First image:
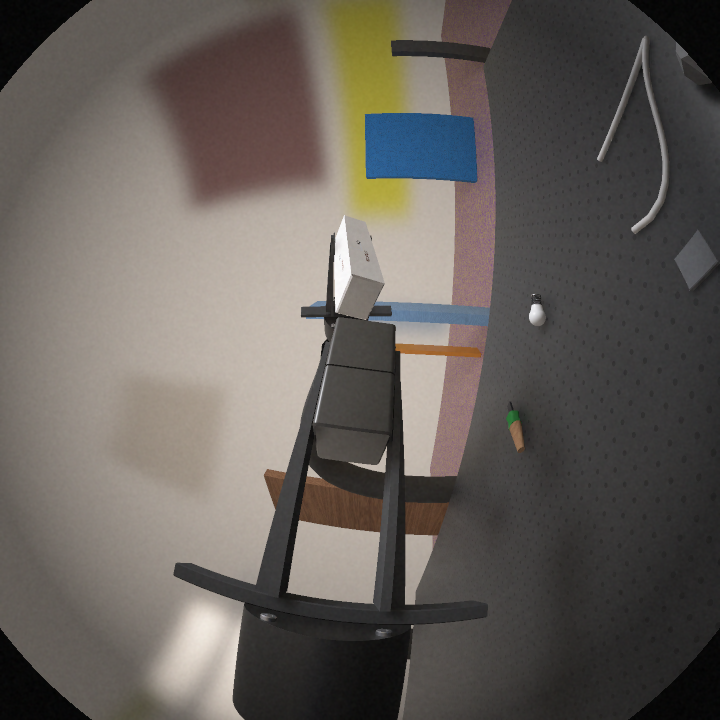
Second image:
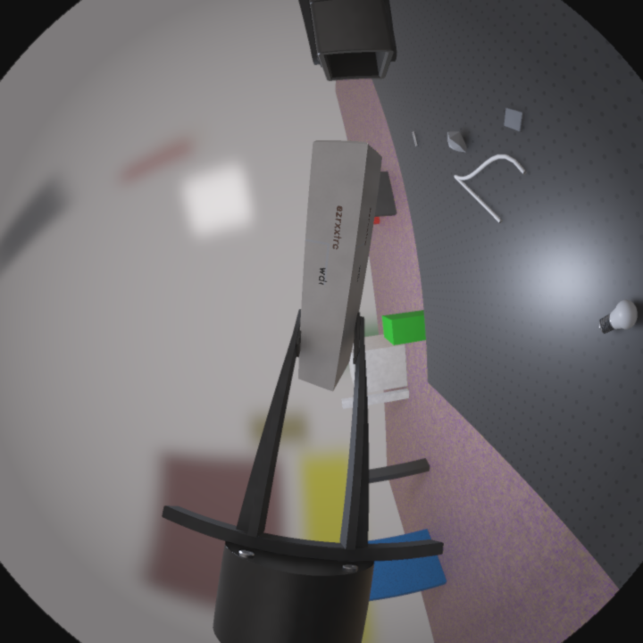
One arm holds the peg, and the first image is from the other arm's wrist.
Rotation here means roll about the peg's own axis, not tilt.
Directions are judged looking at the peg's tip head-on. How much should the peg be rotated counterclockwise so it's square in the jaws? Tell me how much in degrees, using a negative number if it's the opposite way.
18.0
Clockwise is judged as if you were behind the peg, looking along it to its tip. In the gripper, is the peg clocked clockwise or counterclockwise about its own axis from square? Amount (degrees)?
Counterclockwise, 18.0 degrees
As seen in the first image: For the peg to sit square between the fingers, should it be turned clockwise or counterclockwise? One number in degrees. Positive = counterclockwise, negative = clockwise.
18.0
